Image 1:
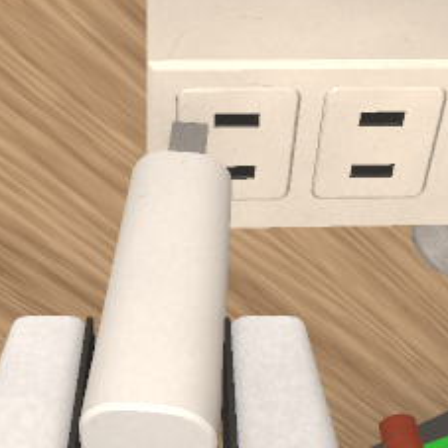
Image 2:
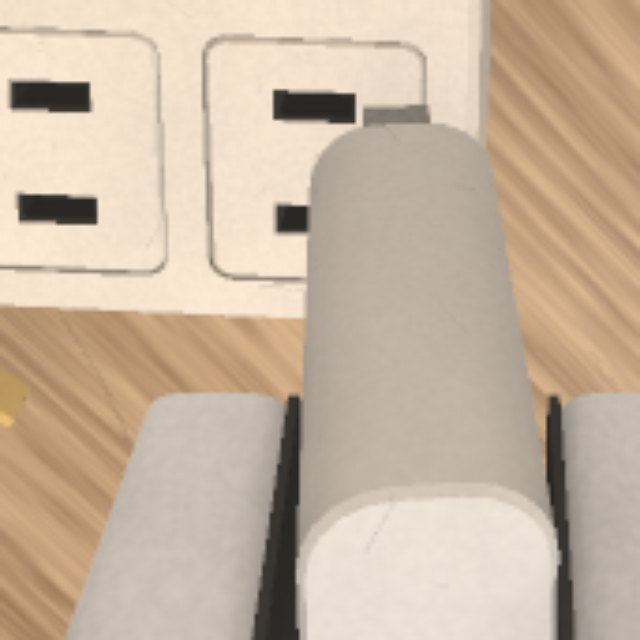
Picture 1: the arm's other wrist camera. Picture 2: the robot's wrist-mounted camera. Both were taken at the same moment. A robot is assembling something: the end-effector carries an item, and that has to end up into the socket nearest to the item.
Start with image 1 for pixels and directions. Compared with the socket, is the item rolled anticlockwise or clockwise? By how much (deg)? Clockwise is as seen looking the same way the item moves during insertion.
1° anticlockwise
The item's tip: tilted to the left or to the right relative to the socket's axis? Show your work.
Tip at (190, 151)
50 mm back along its center line: (156, 420)
If it were straight, that would be at (207, 426)
The difference has a component of 49.8 px to the left
At about 7.88 px/mm, that's 49.8 / 7.88 = 6.3 mm
Its tail end leans asin(6.3 / 50) = 7° that way, so its tip points to the right
=> right
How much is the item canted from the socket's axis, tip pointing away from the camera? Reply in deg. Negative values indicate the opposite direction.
2
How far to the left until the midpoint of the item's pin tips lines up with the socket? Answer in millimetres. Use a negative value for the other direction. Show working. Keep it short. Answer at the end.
Tip at (190, 151), socket at (235, 147)
Gap along the axis ≈ 0.6 mm
Pushed straight in, it lands at (190, 149)
Its miss has a component of 44.8 px to the left
Scale that way ≈ 5.49 px/mm
Offset = 44.8 / 5.49 = 8.2 mm
=> -8.2
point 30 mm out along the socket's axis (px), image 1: (253, 286)
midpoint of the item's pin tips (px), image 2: (396, 168)
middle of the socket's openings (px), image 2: (315, 164)
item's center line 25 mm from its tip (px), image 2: (407, 336)
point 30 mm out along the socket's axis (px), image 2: (260, 366)
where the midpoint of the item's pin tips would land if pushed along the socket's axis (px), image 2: (397, 164)
